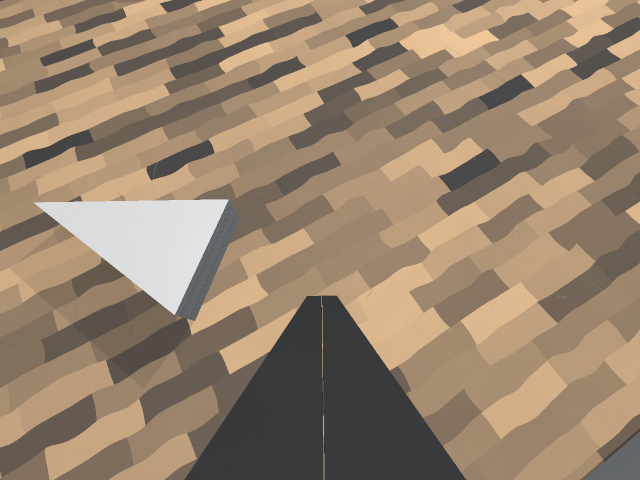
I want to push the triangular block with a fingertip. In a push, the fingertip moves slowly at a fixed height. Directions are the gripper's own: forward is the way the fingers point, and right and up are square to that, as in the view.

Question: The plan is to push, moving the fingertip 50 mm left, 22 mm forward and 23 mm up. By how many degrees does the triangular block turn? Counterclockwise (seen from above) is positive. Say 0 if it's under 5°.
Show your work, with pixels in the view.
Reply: The push goes from (322, 305) to (202, 229).
In the view, it goes mostly left.
The center of mass is at (156, 243). Projected to the push's height, it's at (150, 239).
The push's line passes above the center of mass.
Pushing left, above the center of mass, turns it counterclockwise.
Answer: 7

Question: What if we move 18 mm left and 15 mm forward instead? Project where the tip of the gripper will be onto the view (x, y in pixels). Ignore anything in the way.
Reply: (280, 286)

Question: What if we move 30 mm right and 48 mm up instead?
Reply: (415, 178)

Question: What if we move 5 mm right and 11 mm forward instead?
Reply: (333, 289)
